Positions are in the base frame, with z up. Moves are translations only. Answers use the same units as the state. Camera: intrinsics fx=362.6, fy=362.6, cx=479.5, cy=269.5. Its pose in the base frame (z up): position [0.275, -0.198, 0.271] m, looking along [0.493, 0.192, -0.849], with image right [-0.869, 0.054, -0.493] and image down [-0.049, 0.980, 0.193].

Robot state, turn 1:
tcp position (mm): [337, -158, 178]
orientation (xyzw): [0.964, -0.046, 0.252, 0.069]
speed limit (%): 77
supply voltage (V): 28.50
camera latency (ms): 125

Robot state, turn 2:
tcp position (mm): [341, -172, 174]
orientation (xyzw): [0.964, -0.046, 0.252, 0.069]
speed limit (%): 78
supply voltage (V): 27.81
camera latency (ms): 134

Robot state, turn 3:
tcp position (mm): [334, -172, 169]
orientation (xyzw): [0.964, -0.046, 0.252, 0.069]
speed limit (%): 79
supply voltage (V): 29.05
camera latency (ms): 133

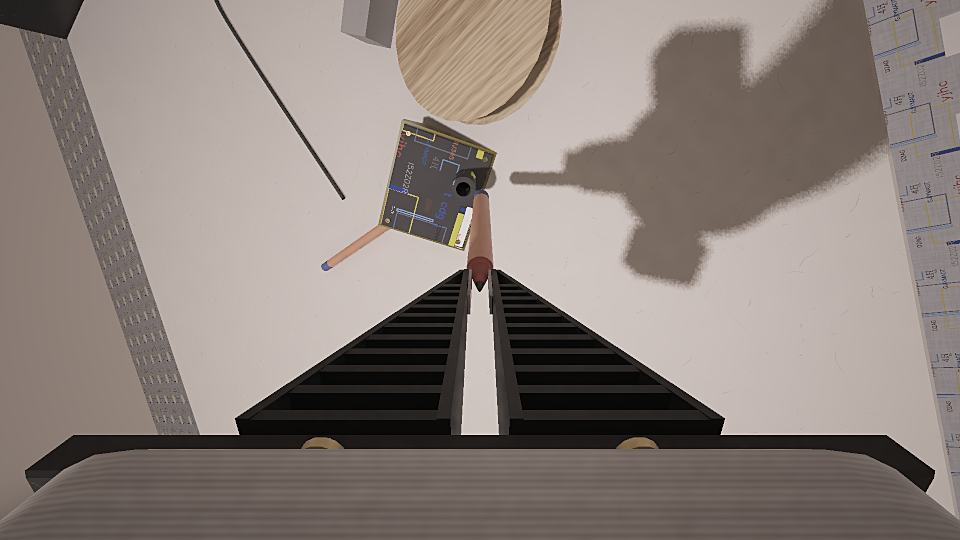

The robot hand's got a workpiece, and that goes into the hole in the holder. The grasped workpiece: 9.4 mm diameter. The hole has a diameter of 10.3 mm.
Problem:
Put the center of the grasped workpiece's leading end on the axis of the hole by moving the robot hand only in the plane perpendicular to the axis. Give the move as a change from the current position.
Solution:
[11, 0, 6]
